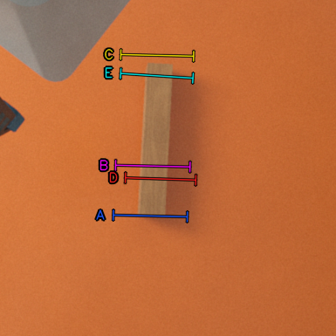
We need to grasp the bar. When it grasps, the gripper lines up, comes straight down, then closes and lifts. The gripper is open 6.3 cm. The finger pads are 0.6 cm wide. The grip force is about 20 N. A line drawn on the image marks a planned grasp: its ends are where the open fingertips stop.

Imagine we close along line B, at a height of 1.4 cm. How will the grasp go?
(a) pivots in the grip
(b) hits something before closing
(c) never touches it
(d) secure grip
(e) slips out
d
